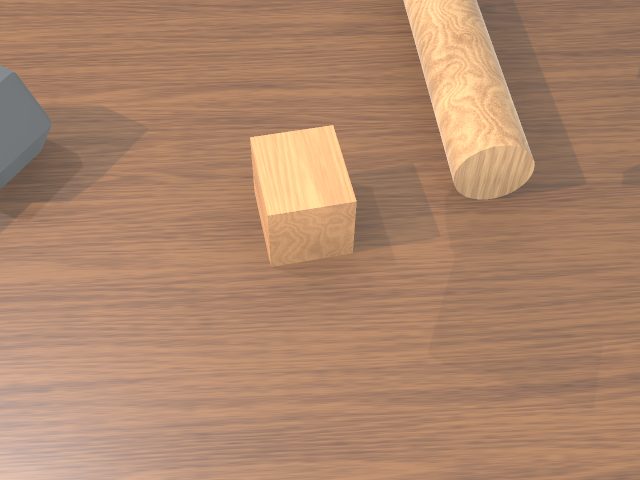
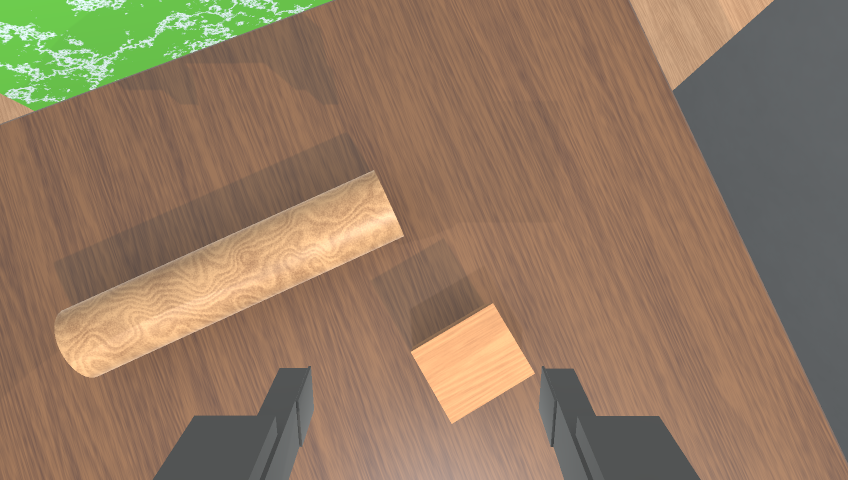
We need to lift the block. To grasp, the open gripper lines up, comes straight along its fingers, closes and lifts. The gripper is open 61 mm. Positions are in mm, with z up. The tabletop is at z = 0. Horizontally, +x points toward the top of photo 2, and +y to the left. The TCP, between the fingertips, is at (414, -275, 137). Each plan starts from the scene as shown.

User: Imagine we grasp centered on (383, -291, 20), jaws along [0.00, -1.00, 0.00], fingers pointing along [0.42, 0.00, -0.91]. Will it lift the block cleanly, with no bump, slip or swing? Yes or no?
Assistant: No

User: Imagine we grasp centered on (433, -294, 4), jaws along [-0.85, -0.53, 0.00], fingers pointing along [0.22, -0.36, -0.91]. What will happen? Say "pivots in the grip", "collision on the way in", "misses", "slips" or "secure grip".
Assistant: collision on the way in

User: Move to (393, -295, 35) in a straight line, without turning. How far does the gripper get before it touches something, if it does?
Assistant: All the way

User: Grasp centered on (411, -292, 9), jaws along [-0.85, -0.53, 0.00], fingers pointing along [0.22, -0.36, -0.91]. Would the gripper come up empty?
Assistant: No.

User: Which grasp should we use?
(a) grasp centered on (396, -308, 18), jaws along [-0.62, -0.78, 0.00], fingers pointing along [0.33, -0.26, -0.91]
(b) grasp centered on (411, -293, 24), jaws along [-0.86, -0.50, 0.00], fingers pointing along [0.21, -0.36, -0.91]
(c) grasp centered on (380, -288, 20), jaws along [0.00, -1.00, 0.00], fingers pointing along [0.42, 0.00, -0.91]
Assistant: (b)
